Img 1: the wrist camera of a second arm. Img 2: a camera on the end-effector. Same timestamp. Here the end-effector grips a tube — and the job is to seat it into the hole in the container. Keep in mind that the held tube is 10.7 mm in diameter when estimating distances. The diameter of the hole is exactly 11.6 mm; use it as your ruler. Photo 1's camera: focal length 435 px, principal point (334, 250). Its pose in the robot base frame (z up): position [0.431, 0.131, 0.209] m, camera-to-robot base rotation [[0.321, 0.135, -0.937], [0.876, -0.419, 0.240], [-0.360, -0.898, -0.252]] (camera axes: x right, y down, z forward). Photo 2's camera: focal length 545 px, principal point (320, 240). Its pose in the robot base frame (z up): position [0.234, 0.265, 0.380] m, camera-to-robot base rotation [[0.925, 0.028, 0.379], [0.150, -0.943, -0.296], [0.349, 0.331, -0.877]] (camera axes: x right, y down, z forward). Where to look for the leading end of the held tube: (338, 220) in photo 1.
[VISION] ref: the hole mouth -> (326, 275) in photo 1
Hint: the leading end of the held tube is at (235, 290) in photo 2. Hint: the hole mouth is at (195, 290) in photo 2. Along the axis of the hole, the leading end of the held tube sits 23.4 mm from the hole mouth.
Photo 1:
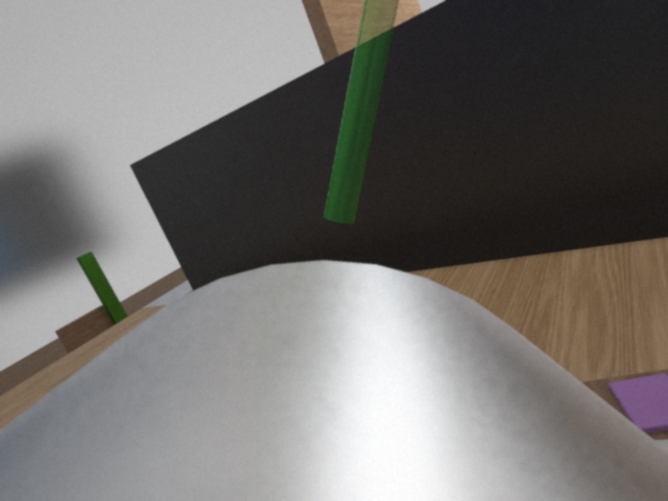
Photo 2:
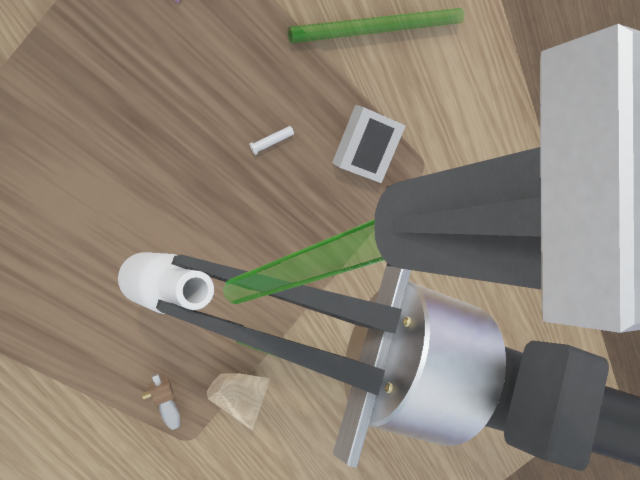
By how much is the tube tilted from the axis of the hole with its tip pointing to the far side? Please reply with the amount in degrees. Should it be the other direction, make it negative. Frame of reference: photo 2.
3
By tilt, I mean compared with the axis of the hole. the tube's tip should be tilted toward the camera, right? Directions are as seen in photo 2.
yes
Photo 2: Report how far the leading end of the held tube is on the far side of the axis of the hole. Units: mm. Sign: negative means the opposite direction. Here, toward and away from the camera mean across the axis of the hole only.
9.0
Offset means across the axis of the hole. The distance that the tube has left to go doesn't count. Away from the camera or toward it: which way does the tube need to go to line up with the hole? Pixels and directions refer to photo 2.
toward
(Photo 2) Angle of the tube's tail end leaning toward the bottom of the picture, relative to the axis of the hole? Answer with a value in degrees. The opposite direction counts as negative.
-11
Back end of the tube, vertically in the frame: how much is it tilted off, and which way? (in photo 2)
11°, up
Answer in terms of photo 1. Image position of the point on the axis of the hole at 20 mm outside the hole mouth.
(326, 224)
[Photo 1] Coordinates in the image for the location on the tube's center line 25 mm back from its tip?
(352, 148)
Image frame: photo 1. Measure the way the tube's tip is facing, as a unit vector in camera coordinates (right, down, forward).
[-0.19, 0.96, 0.20]
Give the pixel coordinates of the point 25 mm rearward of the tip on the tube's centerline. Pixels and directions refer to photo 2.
(259, 282)
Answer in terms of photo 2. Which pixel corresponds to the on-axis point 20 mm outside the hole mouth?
(210, 294)
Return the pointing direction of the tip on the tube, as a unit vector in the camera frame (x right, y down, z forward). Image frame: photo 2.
[-0.49, 0.21, 0.85]
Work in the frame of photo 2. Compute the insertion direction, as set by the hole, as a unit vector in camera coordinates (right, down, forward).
[-0.50, 0.01, 0.87]
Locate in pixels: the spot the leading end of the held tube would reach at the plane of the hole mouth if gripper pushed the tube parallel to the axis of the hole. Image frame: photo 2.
(216, 287)
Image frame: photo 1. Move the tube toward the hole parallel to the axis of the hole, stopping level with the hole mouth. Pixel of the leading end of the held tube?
(338, 283)
